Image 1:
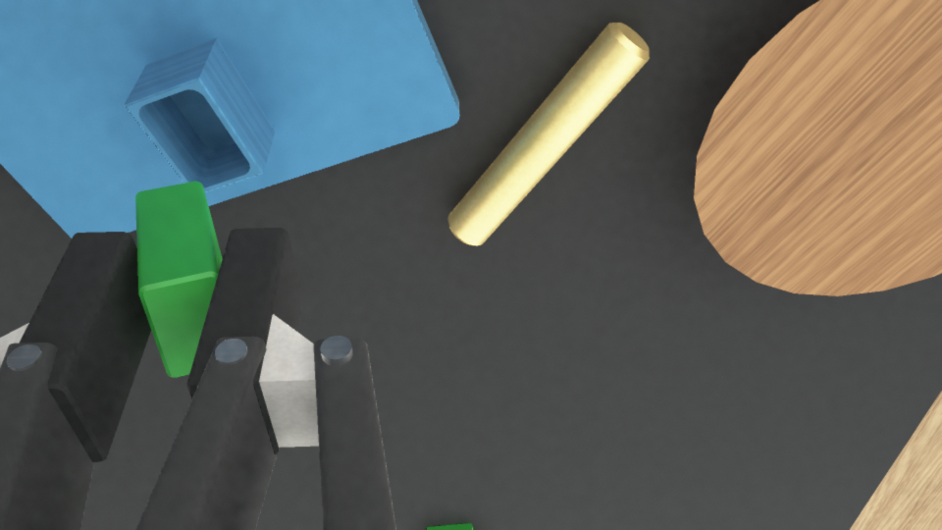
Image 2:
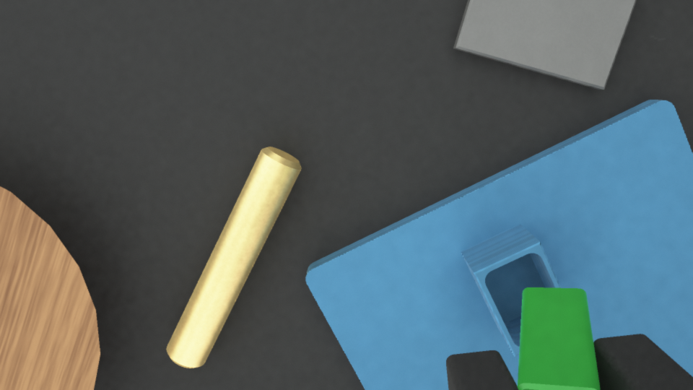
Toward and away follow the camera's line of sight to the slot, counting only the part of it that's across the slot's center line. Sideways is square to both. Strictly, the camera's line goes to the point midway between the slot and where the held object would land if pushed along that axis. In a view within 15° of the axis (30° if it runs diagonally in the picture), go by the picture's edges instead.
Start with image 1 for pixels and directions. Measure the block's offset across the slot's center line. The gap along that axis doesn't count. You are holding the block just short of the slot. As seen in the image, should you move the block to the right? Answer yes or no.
No
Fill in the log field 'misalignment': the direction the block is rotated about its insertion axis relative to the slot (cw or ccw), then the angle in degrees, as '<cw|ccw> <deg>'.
cw 19.7
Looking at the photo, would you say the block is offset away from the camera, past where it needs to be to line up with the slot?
Yes
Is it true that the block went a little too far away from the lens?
Yes
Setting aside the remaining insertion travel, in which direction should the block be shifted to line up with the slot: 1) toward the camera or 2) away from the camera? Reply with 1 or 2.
1
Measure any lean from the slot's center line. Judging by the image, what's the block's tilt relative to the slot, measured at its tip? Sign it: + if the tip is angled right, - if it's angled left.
-12.6°
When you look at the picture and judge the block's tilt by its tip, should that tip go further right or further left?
The tip should go further right.
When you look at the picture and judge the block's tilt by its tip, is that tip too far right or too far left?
The tip is too far left.
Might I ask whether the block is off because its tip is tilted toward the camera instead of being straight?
No
